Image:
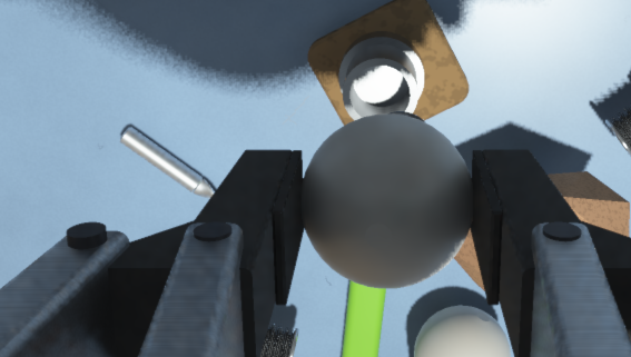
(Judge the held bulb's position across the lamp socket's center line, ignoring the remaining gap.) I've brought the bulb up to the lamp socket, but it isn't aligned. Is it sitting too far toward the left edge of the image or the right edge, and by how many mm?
The right edge, 5.1 mm

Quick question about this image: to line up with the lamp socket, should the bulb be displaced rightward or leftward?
It should be displaced leftward.

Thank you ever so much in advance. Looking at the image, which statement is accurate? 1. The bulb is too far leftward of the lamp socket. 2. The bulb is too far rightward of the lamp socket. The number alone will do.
2

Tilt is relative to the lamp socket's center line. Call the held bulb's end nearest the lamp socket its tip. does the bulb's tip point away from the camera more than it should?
yes

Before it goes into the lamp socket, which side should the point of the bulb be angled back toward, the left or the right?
It should be angled back toward the left.

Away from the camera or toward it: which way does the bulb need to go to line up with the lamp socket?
away

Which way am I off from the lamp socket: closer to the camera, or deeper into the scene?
Closer to the camera.

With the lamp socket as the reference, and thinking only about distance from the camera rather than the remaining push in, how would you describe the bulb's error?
Closer to the camera than the target
